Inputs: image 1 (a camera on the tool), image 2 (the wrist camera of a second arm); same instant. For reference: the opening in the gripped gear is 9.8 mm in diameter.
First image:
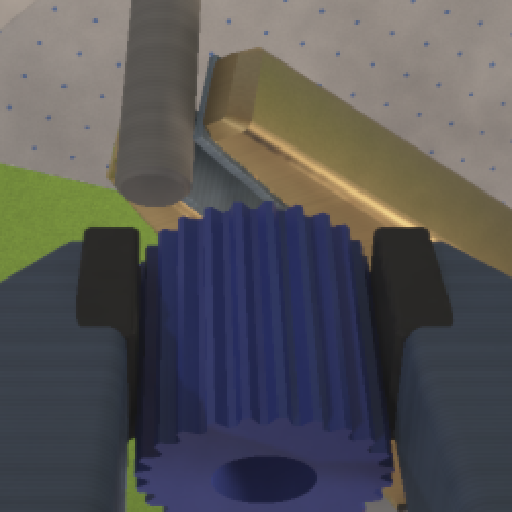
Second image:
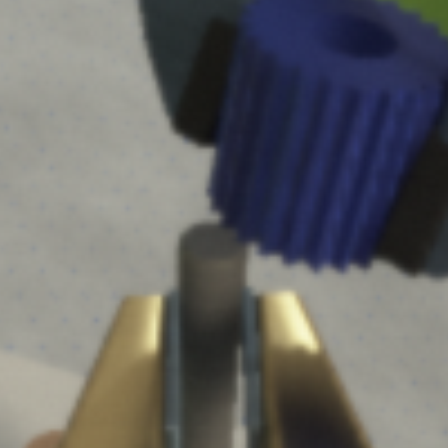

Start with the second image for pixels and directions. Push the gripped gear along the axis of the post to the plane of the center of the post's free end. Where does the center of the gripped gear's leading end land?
x=300, y=272
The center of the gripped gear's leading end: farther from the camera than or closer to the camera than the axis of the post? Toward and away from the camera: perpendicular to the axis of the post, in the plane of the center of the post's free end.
closer
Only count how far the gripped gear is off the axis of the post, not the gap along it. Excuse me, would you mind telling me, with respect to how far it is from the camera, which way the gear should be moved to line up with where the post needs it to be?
Farther from the camera
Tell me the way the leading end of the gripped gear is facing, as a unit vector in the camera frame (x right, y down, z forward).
[-0.17, 0.76, 0.62]
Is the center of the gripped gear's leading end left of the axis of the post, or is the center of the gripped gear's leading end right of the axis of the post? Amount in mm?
right, 11 mm
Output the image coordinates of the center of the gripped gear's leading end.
x=308, y=206
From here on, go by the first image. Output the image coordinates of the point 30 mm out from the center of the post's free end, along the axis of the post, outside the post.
x=133, y=460
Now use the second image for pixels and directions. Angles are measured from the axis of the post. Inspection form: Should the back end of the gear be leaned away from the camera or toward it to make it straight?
The back end should be leaned 5° toward the camera.
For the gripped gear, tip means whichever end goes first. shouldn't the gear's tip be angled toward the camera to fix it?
no
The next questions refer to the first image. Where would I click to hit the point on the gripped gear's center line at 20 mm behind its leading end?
x=262, y=450
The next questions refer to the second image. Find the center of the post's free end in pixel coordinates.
x=213, y=240
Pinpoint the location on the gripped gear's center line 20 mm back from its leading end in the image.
x=347, y=58
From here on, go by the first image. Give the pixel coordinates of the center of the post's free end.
x=152, y=191
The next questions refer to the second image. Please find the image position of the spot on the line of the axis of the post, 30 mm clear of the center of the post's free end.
x=224, y=37
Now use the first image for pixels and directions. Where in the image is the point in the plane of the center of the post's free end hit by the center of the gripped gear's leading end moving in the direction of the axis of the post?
x=254, y=182
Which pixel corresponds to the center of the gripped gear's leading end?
x=253, y=269
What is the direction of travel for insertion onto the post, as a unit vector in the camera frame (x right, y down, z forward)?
[0.05, -0.79, 0.61]
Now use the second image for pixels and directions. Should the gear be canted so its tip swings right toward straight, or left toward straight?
Right
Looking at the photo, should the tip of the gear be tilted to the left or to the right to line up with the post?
To the right.
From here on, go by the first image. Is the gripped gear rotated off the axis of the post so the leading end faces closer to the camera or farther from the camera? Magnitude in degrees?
farther, 8°
